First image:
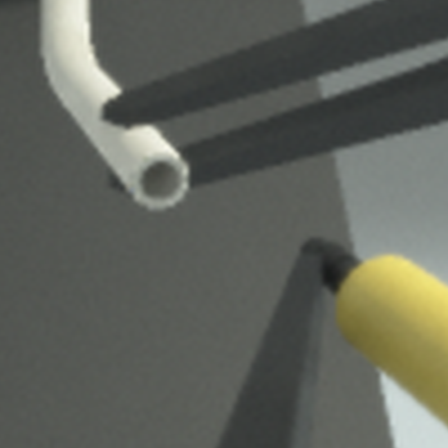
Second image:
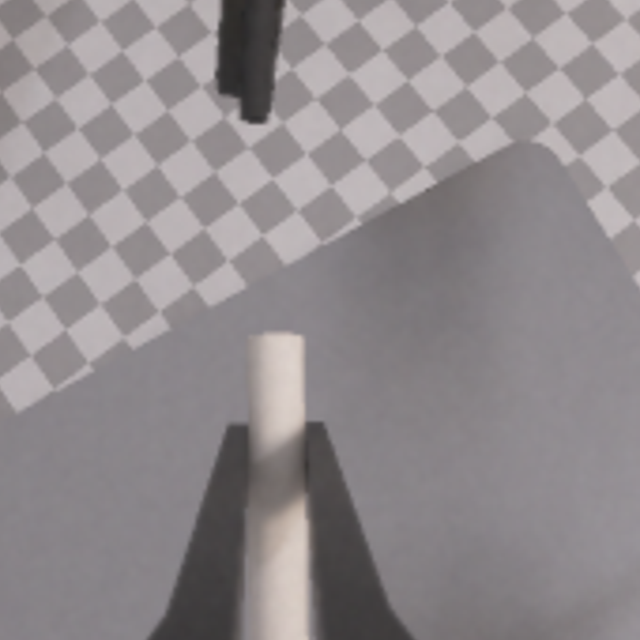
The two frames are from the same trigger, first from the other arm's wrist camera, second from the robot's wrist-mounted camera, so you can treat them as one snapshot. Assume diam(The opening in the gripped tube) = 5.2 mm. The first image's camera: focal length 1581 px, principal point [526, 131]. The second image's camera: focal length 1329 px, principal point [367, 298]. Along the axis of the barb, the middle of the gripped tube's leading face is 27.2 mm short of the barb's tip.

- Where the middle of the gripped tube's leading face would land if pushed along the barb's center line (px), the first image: [226, 237]
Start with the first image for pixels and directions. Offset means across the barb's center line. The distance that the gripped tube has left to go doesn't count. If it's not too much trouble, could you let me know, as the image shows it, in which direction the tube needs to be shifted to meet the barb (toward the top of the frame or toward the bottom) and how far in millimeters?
Toward the bottom of the frame, 3.3 mm
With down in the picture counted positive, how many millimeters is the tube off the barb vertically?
-3.3 mm
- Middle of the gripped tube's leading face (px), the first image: [160, 180]
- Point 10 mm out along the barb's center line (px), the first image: [285, 230]
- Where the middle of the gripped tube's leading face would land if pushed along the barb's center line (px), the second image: [284, 140]
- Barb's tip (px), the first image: [314, 252]
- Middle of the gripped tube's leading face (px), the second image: [274, 336]
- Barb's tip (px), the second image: [254, 120]
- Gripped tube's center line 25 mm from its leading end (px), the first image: [116, 127]
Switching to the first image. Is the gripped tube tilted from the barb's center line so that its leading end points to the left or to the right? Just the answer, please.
Left
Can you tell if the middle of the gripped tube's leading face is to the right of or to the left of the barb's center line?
Left
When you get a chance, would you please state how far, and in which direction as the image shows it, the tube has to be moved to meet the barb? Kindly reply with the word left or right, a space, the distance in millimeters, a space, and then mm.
right 10.3 mm
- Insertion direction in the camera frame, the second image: [0.04, -0.99, 0.13]
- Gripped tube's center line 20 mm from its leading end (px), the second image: [276, 486]
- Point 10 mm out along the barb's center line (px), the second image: [250, 195]
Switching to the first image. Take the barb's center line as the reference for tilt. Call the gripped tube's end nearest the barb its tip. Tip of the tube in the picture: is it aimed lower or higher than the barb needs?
lower
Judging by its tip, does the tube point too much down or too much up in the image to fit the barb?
down
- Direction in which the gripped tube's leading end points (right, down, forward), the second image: [-0.02, -0.99, 0.15]
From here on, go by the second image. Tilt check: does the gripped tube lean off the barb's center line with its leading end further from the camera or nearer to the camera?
Further
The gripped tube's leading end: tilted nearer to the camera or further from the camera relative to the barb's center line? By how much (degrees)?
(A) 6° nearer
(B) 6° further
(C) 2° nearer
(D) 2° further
D
